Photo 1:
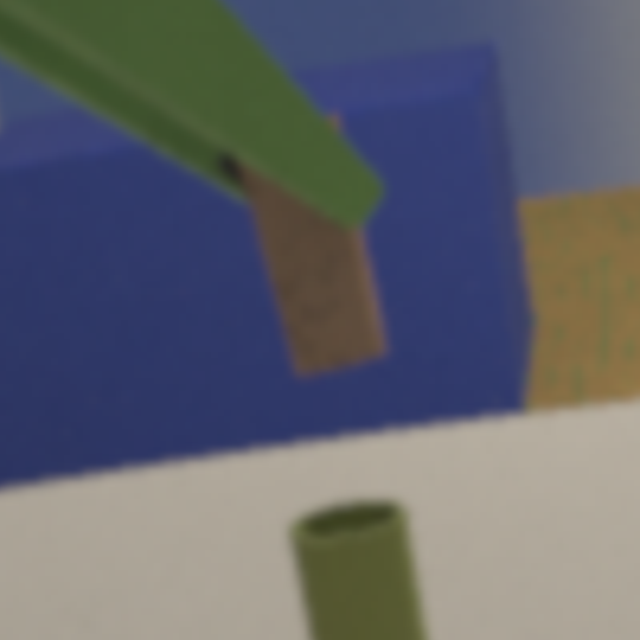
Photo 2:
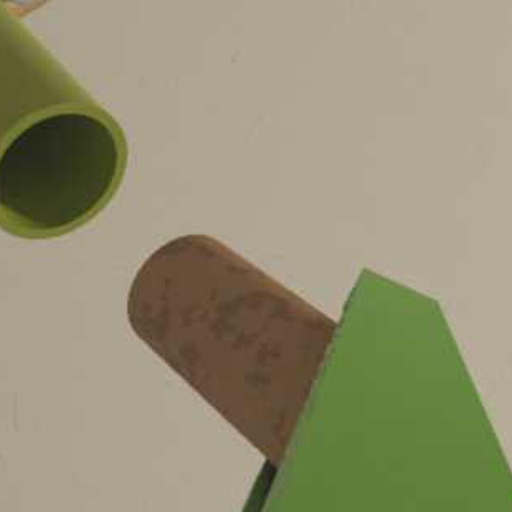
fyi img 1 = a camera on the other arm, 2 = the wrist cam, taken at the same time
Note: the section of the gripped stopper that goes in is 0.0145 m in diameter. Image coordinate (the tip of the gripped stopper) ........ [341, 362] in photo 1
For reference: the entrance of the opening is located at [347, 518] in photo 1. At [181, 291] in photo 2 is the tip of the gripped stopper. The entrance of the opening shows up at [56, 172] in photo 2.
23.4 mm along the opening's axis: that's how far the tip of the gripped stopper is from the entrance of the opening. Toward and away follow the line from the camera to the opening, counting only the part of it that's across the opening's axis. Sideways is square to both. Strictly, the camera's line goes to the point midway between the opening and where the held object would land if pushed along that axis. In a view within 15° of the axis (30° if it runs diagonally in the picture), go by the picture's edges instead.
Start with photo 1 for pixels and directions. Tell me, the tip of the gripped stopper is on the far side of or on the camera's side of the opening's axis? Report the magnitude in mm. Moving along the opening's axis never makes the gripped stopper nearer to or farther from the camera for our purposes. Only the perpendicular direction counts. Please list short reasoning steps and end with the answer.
Photo 1: leading end at [341, 362], opening at [347, 518]
Photo 2: leading end at [181, 291], opening at [56, 172]
Let g be the gap along the axis, d the offset away from photo 1's camera, and s the offset to the right in photo 1
s ≈ 2.9 mm
In photo 1 it looks 22.7 mm out along the axis: 0.96 g + 0.29 d = 22.7
In photo 2 it looks 1.6 mm across the axis (right is positive): 0.99 d + 0.12 s = 1.6
Solving: g = 23.3 mm, d = 1.3 mm
Final answer: Far side, 1.3 mm

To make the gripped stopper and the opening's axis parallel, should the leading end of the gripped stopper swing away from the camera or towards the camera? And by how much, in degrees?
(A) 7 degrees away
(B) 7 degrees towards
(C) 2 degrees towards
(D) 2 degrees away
A

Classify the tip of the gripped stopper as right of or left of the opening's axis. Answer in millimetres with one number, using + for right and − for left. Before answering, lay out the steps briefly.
Leading end at [341, 362], opening at [347, 518]
Gap along the axis ≈ 23.4 mm
Pushed straight in, it lands at [366, 512]
Its miss has a component of 19.9 px right
Scale that way ≈ 6.76 px/mm
Offset = 19.9 / 6.76 = 2.9 mm
Final answer: 2.9

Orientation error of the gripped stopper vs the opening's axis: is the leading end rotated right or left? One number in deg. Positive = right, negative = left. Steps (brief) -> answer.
Leading end at [341, 362]
20 mm back along its center line: [309, 229]
If it were straight, that would be at [318, 229]
The difference has a component of 9.2 px left
At about 7.0 px/mm, that's 9.2 / 7.0 = 1.3 mm
Its back end leans asin(1.3 / 20) = 4° that way, so its leading end points right
Final answer: 4
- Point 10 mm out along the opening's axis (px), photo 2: [98, 219]
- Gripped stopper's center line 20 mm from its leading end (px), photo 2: [292, 381]
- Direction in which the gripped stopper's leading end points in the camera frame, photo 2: [-0.64, -0.48, 0.60]
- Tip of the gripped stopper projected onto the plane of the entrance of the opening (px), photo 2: [79, 177]

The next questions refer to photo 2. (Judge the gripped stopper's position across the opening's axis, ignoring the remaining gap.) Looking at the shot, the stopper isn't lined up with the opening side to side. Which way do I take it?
Left

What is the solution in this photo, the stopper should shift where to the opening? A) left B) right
A

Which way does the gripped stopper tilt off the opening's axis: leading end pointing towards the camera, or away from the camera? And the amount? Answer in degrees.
Away, 5 degrees
